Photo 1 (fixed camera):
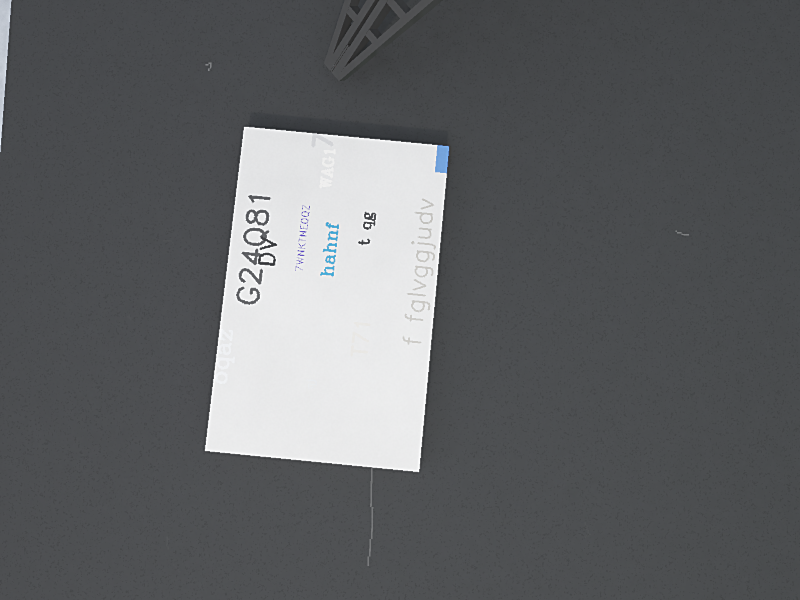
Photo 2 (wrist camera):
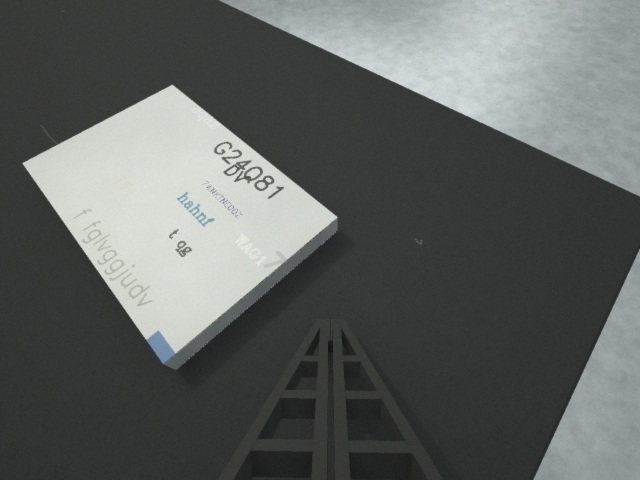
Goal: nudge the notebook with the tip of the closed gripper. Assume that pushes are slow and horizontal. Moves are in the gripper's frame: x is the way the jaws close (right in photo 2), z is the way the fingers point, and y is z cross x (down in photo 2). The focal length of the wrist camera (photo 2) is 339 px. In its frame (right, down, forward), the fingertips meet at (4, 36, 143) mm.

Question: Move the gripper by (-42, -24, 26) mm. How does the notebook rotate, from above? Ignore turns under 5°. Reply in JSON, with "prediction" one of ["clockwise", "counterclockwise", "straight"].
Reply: {"prediction": "straight"}
